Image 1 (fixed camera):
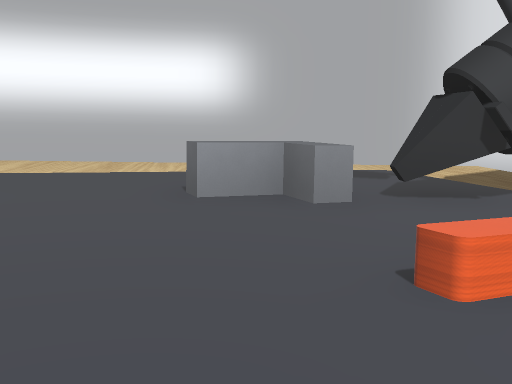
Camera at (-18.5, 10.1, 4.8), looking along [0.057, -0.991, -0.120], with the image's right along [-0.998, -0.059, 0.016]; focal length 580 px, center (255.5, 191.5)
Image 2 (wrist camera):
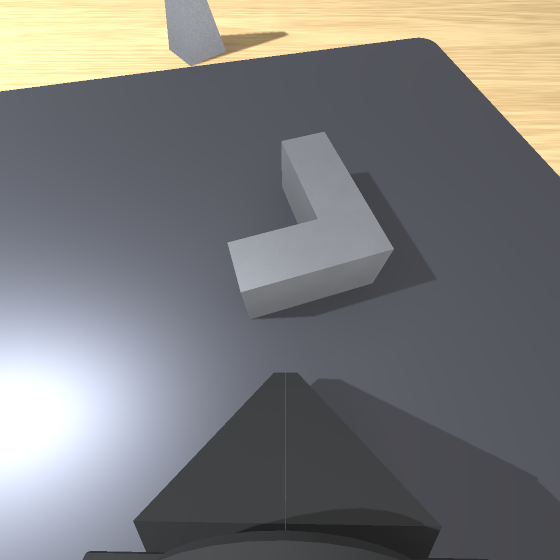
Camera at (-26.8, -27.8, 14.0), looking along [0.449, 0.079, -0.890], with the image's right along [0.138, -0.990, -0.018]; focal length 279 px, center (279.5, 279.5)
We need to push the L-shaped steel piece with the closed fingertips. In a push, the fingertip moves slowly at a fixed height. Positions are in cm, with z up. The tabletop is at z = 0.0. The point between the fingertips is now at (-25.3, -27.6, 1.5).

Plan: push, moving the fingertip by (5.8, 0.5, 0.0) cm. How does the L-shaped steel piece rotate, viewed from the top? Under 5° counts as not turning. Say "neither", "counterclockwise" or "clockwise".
clockwise

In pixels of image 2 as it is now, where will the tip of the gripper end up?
(290, 263)

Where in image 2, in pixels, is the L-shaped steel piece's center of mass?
(312, 230)

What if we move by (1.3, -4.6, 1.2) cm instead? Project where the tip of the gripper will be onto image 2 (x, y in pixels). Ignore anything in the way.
(406, 361)
